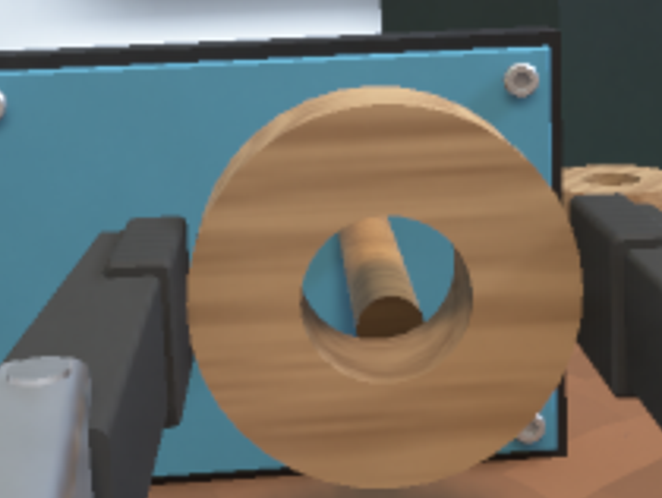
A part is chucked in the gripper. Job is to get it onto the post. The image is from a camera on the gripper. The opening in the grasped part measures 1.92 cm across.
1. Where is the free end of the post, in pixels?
[390, 329]
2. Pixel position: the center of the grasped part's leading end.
[376, 264]
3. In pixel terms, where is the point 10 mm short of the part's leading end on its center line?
[383, 288]
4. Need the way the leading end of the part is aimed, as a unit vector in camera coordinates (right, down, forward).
[-0.07, -0.13, 0.99]
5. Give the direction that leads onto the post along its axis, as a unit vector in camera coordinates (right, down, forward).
[-0.07, -0.13, 0.99]
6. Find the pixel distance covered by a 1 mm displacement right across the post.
7.9
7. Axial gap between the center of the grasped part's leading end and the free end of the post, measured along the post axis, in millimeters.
5 mm
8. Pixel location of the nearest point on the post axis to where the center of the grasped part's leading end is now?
[394, 341]
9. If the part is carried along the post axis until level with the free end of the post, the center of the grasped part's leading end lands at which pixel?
[373, 253]
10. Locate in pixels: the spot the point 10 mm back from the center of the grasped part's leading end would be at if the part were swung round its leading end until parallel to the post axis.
[383, 288]
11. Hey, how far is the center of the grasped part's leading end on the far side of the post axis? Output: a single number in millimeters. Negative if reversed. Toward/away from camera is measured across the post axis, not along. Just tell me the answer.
-10
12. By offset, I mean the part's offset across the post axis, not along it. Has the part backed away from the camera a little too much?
No
